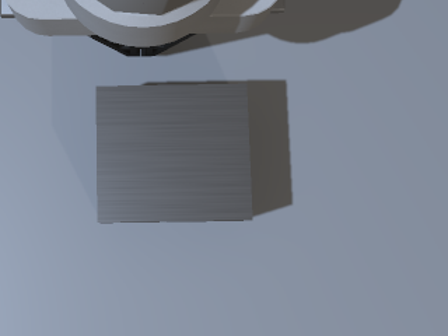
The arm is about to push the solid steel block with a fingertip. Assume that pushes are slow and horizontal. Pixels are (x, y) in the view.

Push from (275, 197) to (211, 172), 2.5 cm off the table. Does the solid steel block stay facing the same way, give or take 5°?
Yes.
